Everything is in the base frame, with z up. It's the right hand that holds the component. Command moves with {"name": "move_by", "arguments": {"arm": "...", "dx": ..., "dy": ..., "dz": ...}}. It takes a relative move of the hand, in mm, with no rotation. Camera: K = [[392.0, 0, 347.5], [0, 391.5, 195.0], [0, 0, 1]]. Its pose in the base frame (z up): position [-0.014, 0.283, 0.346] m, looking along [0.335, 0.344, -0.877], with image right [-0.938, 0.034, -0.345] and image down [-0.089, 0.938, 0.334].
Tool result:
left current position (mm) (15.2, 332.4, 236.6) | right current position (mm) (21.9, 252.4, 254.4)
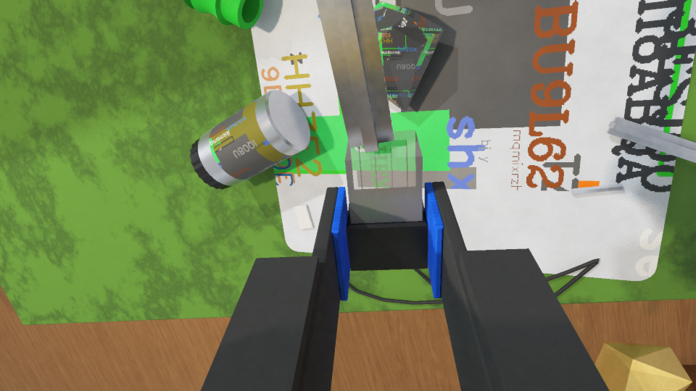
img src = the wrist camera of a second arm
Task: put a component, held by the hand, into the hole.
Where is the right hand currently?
(21.9, 252.4, 254.4)
